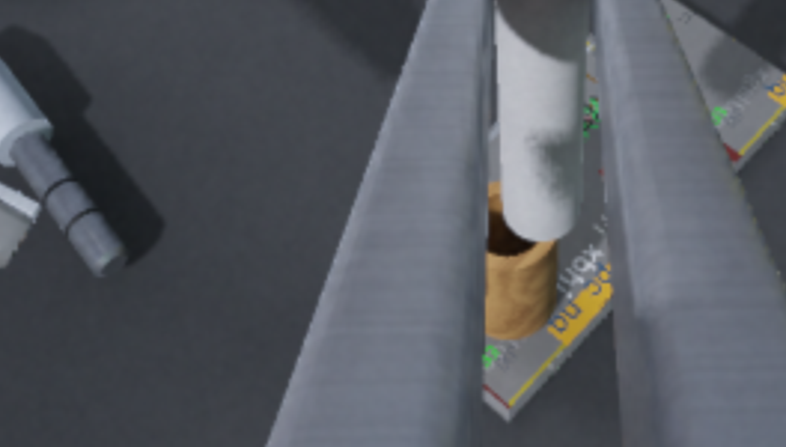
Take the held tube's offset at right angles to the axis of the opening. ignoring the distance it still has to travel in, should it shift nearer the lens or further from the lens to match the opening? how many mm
further from the lens, 10 mm
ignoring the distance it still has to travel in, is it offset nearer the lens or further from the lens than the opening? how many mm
nearer the lens, 10 mm
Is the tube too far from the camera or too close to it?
Too close to the camera, by 10 mm.
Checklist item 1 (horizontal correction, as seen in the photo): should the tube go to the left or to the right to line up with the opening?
Left
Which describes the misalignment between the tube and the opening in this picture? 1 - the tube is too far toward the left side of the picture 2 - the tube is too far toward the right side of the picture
2
